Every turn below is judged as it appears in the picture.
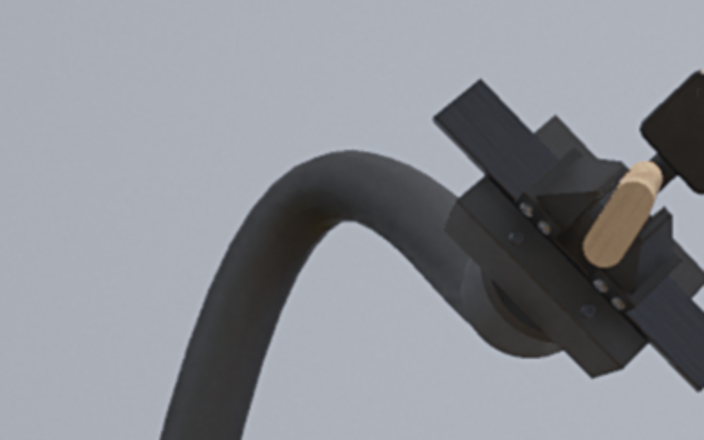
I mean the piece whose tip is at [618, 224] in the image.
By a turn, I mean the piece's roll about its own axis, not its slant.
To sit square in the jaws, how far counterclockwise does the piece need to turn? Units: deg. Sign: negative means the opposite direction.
-14
